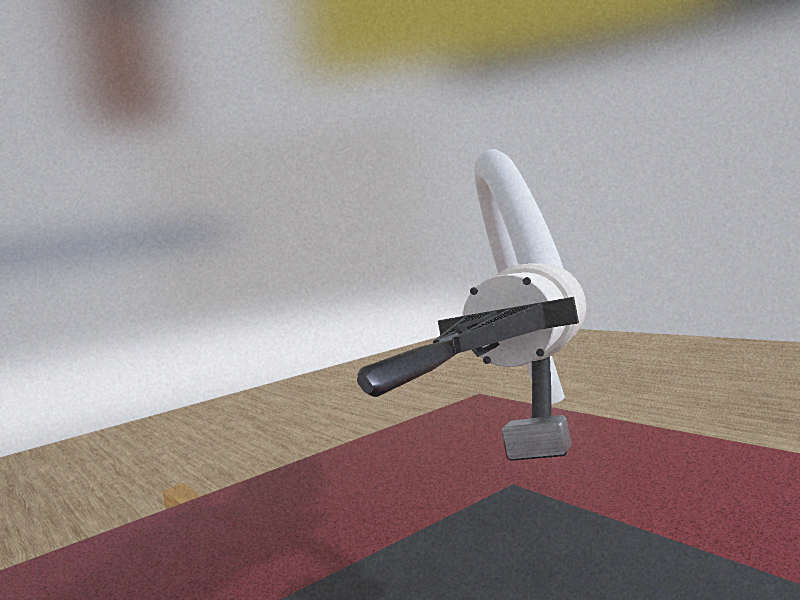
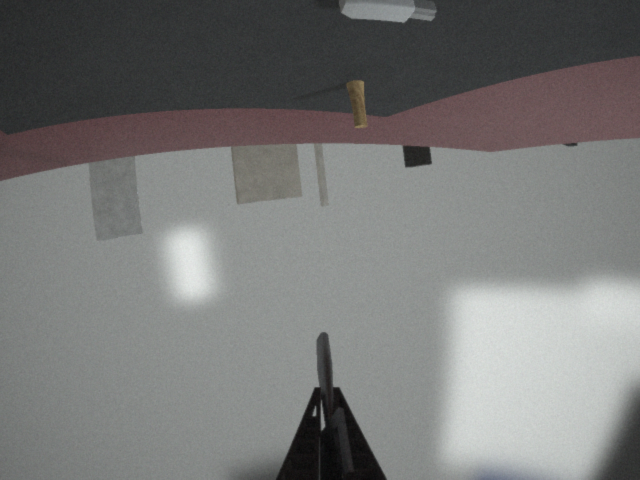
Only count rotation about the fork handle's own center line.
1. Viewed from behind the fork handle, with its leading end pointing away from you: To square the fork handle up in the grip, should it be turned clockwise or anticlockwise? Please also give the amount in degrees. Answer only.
30° anticlockwise
